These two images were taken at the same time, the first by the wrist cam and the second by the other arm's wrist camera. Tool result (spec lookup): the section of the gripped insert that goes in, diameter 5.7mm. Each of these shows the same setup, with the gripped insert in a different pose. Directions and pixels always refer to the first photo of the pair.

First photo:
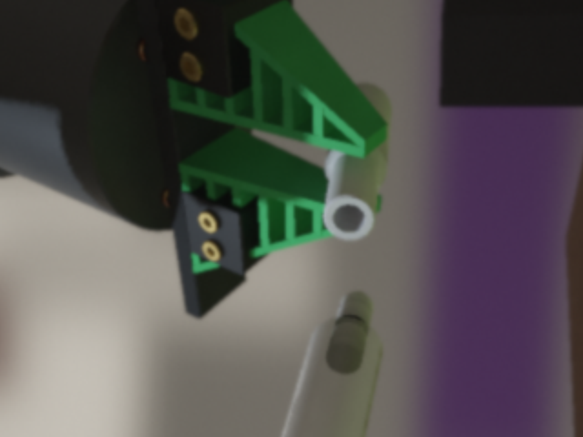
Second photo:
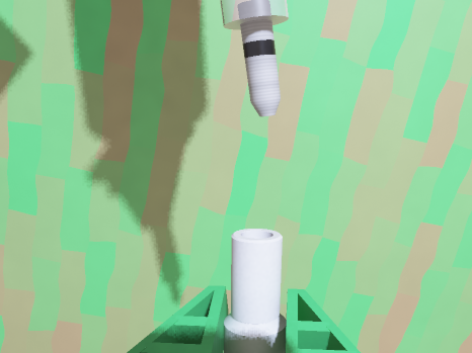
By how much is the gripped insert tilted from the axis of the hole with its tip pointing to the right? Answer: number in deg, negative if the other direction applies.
+4
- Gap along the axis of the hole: 22.2 mm

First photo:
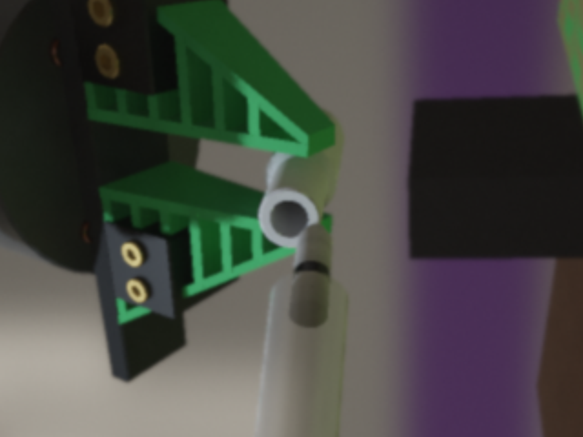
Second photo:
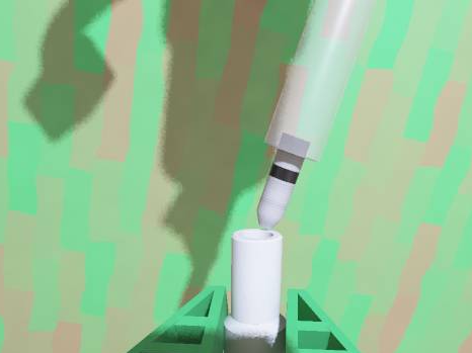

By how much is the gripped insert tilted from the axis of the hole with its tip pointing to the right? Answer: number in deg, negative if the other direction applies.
-5
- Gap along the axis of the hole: 0.6 mm
